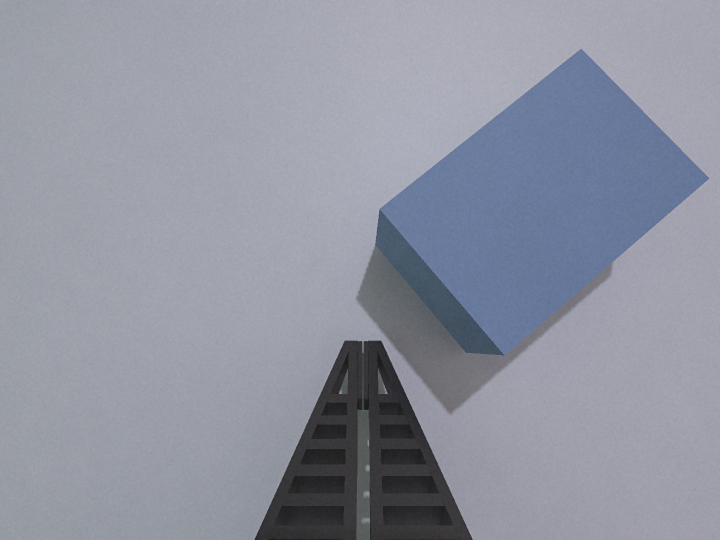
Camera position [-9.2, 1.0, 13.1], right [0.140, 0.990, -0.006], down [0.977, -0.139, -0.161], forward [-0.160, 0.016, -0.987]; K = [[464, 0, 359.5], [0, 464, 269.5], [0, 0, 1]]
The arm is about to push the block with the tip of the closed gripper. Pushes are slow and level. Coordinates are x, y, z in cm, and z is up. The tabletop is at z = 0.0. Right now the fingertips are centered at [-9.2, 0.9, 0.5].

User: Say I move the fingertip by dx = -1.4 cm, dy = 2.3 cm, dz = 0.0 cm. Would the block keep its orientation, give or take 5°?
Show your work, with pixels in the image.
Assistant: The push goes from [362, 346] to [439, 282].
In the image, it goes mostly right.
The center of mass is at [517, 216]. Projected to the push's height, it's at [502, 228].
The push's line passes through the center of mass.
Pushing right, through the center of mass, slides it with almost no turn.
Answer: Yes.
